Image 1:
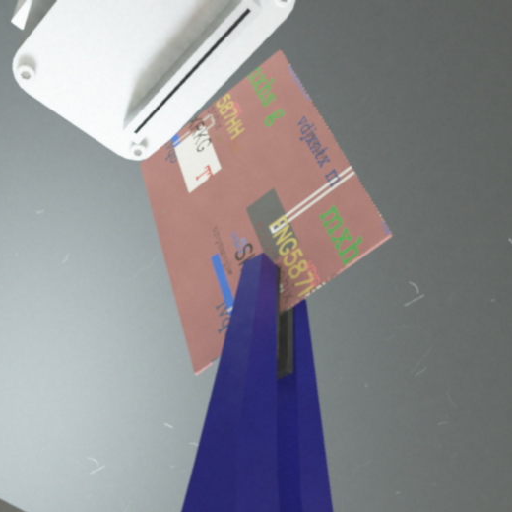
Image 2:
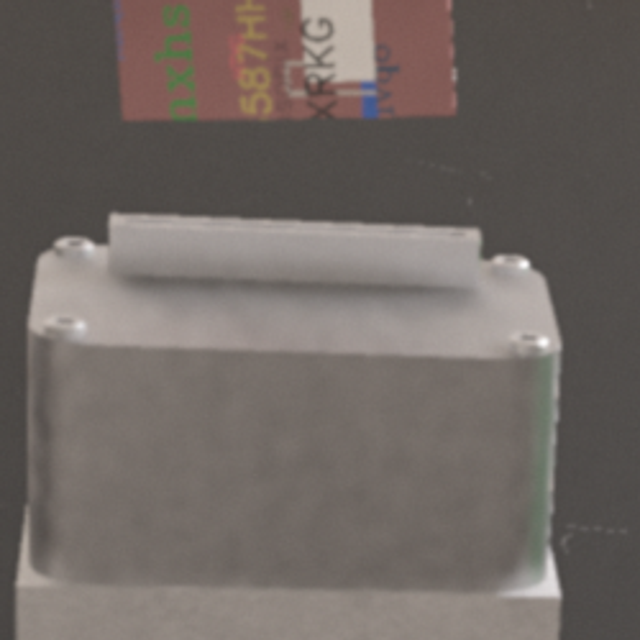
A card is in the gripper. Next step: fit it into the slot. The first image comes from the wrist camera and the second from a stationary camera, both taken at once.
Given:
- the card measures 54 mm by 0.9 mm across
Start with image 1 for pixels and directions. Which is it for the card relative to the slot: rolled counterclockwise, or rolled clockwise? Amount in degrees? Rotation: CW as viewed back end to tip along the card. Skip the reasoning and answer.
Clockwise, 10.1°
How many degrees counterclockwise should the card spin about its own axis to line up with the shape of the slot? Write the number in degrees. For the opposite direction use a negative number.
10.1
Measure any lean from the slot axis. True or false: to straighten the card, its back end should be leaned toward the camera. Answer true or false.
true
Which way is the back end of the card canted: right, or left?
It's canted right.
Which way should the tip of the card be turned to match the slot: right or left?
Right
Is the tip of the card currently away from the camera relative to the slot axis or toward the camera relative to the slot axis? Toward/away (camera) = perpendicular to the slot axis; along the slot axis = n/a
Away
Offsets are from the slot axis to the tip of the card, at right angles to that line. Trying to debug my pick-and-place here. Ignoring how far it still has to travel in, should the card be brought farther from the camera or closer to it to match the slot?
Closer
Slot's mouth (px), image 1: (189, 74)
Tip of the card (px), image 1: (208, 108)
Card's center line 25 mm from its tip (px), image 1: (227, 154)
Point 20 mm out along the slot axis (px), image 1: (191, 106)
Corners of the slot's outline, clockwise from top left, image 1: (245, 9), (249, 13), (138, 133), (134, 130)
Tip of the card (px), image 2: (289, 118)
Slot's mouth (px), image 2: (296, 227)
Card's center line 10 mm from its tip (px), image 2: (285, 57)
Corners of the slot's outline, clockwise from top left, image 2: (130, 219), (459, 232), (460, 235), (130, 221)
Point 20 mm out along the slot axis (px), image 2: (300, 108)
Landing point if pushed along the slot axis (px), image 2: (287, 217)
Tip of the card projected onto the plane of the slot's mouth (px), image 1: (205, 81)
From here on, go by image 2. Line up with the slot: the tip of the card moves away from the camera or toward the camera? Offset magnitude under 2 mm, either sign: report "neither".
Toward
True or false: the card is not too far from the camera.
False
